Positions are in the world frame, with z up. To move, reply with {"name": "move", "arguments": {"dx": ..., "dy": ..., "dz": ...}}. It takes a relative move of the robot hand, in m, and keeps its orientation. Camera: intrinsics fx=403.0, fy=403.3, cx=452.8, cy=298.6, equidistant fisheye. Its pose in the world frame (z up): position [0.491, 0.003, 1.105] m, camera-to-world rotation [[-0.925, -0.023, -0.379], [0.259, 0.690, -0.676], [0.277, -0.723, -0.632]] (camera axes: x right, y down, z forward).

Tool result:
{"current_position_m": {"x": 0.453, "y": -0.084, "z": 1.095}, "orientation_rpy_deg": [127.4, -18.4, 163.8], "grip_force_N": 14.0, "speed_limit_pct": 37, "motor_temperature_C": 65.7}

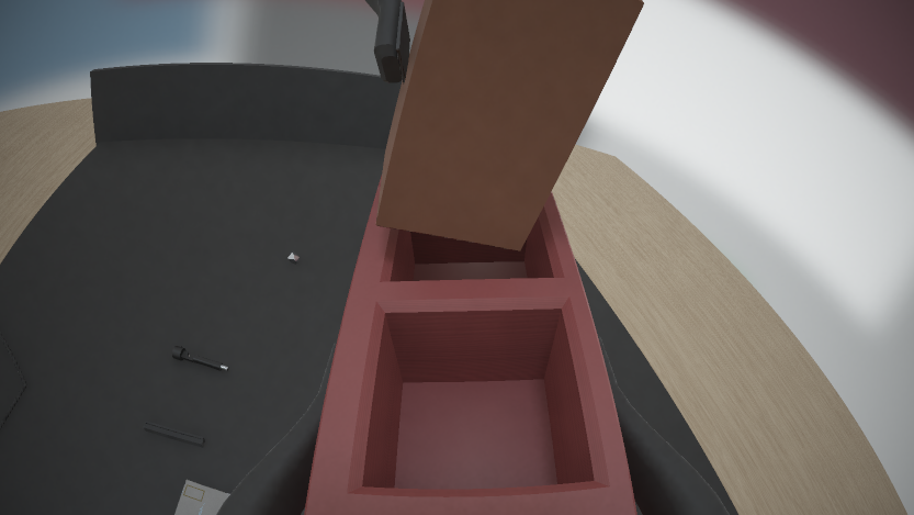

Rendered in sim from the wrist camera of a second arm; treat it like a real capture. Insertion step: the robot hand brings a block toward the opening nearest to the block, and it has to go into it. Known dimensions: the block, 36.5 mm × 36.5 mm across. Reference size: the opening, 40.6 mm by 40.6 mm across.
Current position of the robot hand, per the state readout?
{"x": 0.453, "y": -0.084, "z": 1.095}
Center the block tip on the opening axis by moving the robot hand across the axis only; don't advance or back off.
{"name": "move", "arguments": {"dx": -0.005, "dy": 0.005, "dz": 0.002}}
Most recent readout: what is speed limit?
37%
